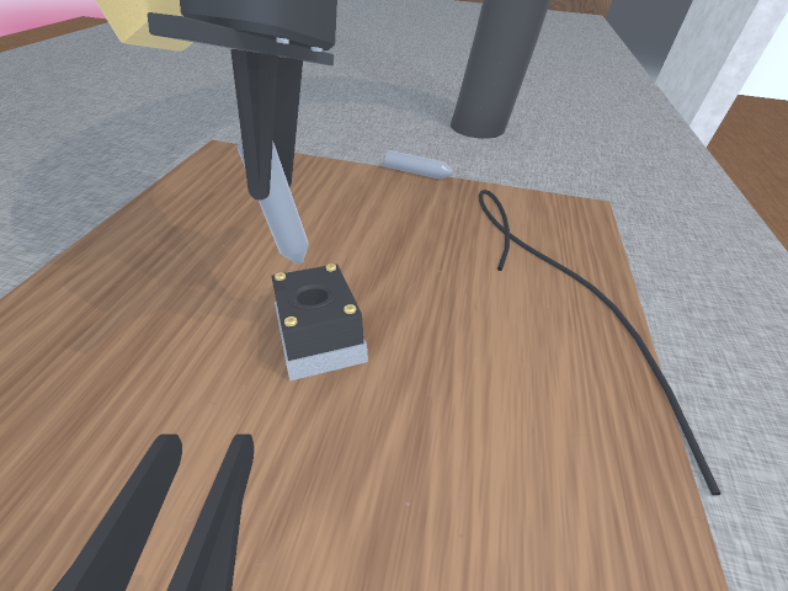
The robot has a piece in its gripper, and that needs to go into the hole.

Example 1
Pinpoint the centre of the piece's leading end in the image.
[299, 261]
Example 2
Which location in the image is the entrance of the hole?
[312, 294]
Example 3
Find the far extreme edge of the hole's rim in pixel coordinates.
[310, 286]
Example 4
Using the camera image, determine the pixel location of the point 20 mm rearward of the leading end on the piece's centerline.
[288, 232]
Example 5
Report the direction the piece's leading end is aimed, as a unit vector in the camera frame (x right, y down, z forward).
[0.16, 0.76, 0.63]
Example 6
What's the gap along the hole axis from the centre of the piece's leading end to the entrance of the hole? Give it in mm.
21 mm
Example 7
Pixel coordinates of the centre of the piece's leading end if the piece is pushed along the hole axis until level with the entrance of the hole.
[304, 291]
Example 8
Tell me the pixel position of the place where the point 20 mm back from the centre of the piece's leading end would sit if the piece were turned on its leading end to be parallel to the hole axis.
[294, 230]
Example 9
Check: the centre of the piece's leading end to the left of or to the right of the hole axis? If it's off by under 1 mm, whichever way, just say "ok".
Left
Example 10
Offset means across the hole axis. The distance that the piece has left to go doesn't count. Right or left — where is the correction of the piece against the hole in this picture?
Right
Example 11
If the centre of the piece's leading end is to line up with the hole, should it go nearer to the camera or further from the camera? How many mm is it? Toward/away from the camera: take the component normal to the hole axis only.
4 mm nearer
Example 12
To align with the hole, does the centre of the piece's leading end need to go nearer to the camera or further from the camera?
Nearer
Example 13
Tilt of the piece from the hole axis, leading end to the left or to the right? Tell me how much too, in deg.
10° right
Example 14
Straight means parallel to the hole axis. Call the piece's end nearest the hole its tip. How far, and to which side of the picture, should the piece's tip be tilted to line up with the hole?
10° to the left
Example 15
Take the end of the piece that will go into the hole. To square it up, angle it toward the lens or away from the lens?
Toward the lens
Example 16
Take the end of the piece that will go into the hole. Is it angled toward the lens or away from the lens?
Away from the lens
